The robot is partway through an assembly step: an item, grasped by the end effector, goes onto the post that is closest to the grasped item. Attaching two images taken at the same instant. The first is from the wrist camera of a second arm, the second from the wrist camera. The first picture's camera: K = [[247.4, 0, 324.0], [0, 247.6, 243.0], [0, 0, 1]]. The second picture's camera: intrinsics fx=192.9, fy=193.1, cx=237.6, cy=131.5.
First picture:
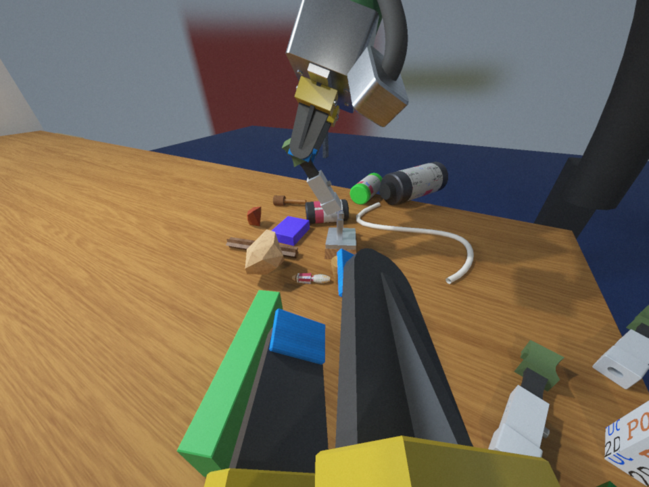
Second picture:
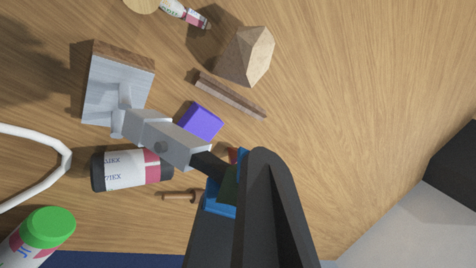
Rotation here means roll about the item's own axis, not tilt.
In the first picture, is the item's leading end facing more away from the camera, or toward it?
Away
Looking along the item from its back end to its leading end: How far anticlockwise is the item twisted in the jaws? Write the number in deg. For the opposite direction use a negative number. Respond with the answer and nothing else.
-14
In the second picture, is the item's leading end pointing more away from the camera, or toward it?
Away
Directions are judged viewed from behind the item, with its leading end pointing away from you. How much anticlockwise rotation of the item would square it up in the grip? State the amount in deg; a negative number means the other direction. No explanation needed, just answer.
14
